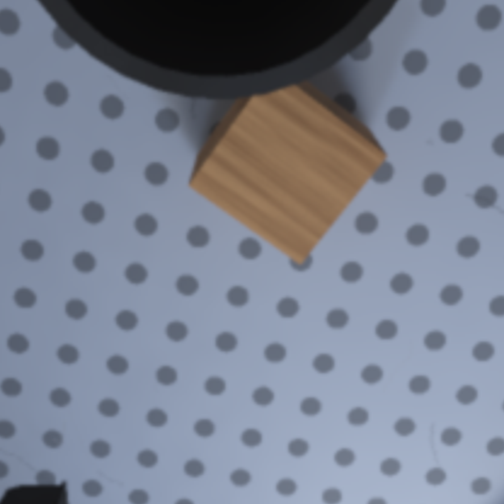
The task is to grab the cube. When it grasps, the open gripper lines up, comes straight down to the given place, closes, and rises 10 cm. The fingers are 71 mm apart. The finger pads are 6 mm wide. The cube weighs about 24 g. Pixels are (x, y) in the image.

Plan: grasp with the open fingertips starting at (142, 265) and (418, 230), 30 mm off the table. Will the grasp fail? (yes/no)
yes
